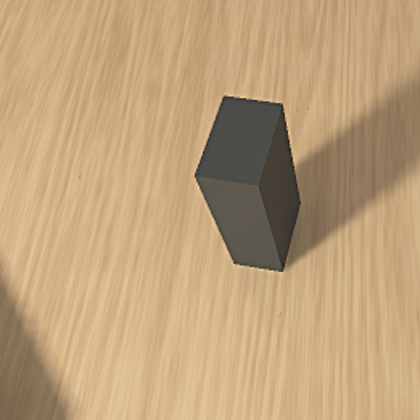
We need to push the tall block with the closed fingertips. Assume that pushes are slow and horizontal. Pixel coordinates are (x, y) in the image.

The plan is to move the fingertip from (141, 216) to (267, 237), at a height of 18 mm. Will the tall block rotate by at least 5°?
Yes.
